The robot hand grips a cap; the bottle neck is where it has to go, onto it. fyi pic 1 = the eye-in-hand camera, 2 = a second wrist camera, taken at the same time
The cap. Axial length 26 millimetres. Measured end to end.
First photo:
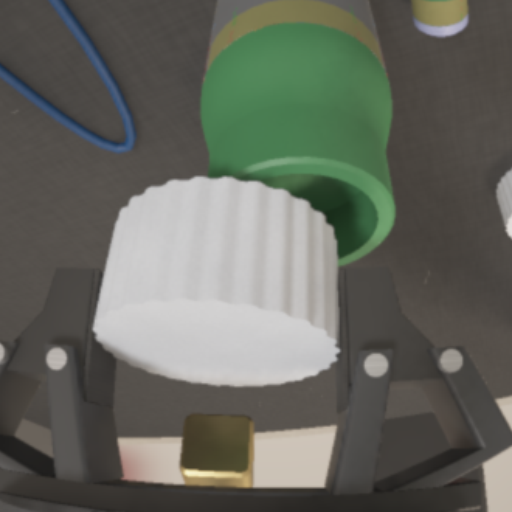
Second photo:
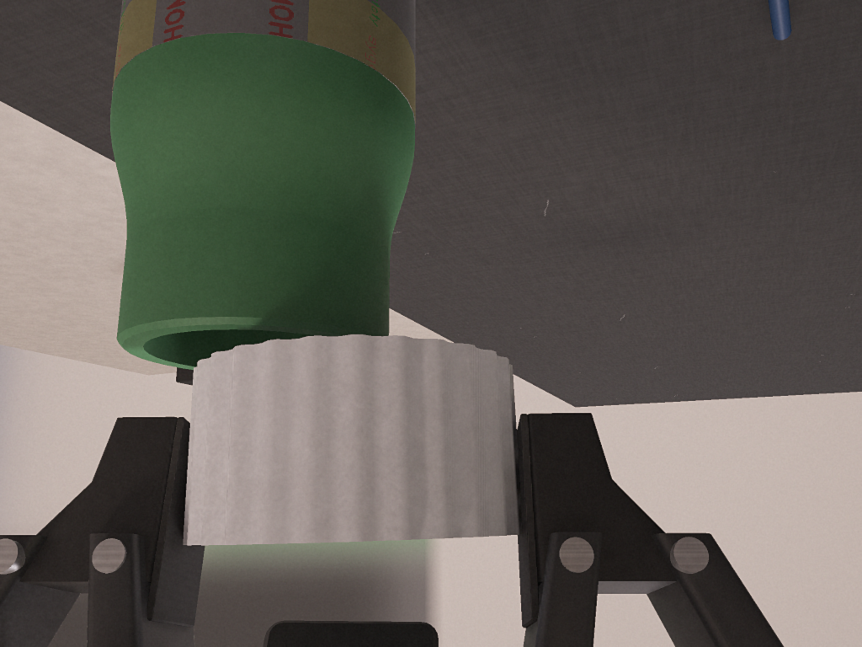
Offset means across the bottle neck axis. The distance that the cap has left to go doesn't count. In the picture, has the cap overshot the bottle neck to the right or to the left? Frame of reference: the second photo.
It has overshot to the right.

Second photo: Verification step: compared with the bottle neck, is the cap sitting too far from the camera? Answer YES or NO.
NO

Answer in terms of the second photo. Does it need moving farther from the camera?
Yes.

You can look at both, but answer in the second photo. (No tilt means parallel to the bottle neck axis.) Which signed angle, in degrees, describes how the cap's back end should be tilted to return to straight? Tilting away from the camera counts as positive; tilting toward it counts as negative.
+2°

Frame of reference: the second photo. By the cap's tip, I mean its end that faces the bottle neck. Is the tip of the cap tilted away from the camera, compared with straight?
Yes
